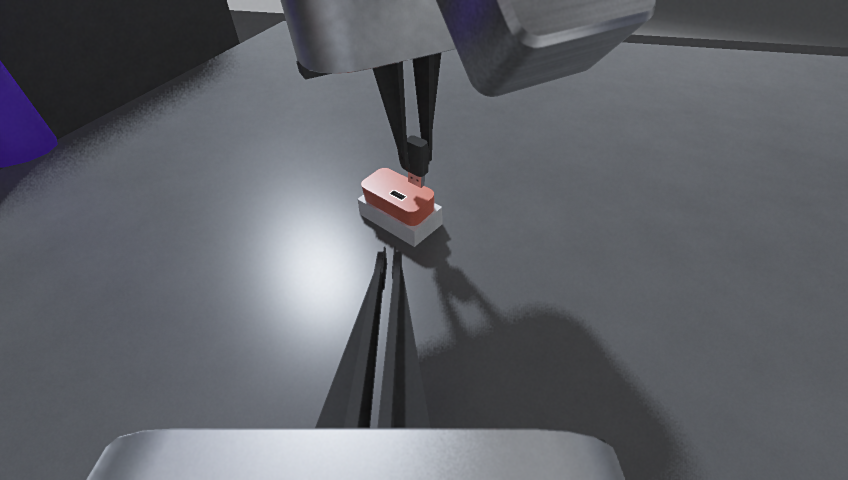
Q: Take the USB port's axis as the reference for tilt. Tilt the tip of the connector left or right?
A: Right
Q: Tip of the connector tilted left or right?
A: Left
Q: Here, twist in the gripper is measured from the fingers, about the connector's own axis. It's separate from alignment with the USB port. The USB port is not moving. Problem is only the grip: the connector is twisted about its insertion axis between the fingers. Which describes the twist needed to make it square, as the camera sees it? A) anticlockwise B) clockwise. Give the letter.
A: B
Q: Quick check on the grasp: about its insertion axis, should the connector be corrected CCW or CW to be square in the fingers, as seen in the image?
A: CW
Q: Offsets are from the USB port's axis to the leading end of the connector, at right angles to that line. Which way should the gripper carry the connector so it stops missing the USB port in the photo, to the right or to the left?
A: It should carry it to the left.
